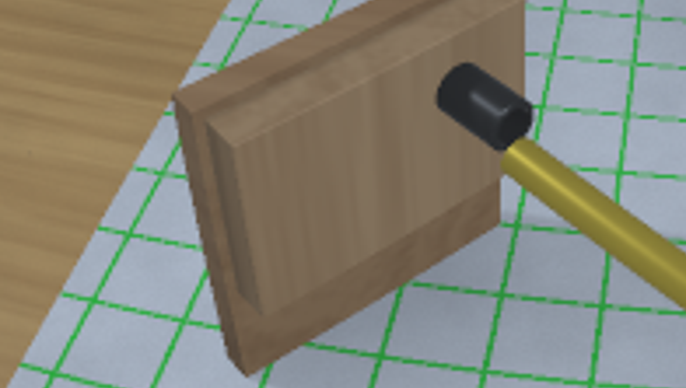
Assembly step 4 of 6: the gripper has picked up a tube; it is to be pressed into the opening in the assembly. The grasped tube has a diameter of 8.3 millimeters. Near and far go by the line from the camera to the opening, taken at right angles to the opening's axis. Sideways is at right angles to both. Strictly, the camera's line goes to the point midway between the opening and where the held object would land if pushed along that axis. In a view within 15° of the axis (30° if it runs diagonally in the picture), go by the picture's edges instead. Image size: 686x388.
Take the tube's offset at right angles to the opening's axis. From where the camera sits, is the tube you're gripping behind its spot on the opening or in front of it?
In front
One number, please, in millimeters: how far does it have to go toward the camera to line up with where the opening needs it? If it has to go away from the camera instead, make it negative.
-6 mm
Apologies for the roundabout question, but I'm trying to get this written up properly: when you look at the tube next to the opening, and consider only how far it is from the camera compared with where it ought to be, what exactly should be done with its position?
Move it farther from the camera
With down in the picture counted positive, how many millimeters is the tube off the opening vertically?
4 mm
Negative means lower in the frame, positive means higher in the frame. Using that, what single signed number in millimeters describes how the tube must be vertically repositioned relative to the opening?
+4 mm
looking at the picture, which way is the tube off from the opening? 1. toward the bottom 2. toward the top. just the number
1
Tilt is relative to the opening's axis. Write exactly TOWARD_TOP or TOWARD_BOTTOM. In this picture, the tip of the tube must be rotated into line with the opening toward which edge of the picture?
TOWARD_BOTTOM
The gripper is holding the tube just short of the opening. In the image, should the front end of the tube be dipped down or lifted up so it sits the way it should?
down
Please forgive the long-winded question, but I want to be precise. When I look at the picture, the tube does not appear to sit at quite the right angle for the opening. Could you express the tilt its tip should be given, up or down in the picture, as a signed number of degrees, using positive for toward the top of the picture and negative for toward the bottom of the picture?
-1.8°
